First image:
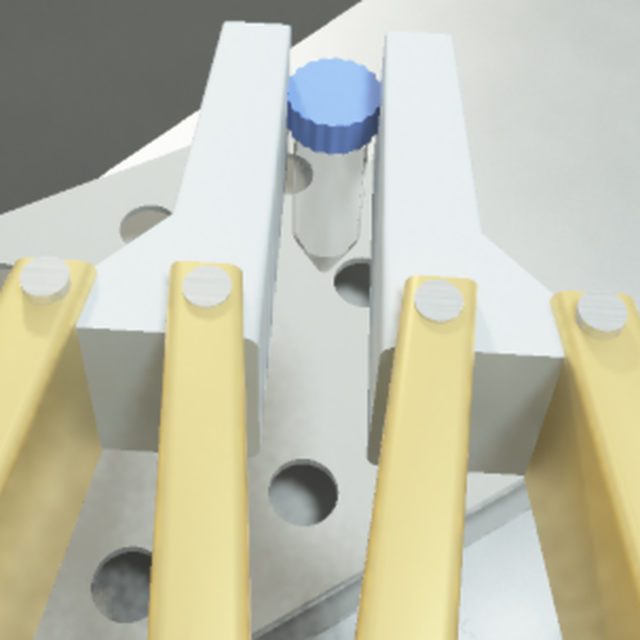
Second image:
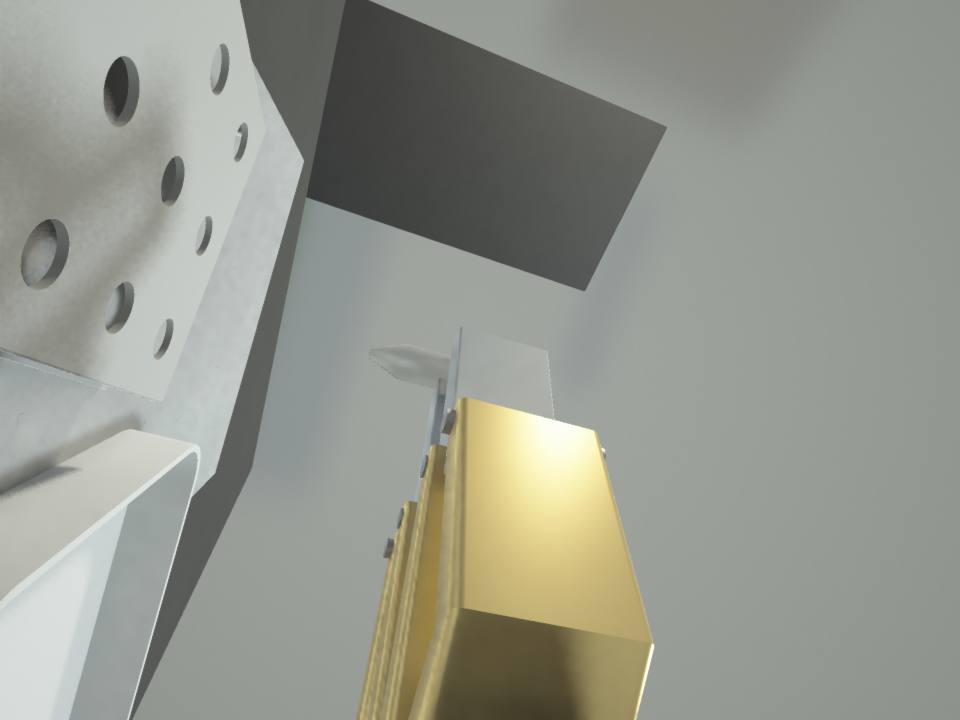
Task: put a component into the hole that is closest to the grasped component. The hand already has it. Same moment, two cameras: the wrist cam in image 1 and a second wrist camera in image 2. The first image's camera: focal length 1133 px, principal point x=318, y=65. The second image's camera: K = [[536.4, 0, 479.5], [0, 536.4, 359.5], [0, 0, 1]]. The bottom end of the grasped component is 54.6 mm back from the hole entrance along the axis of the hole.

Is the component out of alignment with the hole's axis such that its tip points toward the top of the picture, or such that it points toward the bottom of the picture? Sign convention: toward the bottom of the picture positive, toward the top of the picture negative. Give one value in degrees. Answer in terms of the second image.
1
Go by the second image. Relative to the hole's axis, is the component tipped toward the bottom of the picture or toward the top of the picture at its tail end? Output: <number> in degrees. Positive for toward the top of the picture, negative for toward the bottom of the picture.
1
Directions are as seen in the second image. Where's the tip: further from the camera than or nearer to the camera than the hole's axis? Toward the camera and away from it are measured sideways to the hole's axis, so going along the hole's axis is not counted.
further
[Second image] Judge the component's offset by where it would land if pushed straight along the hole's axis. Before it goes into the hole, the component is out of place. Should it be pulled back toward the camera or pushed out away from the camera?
Pulled back
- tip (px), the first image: x=324, y=265
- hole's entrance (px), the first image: x=303, y=491
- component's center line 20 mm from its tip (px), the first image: x=329, y=175
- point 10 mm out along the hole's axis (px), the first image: x=306, y=463
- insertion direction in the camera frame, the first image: [-0.06, 0.72, 0.69]
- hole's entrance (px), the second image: x=120, y=307
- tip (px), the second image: x=369, y=352
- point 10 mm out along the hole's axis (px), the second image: x=168, y=321
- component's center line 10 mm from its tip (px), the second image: x=408, y=363
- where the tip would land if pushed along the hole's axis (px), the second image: x=137, y=286
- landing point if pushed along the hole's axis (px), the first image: x=305, y=450
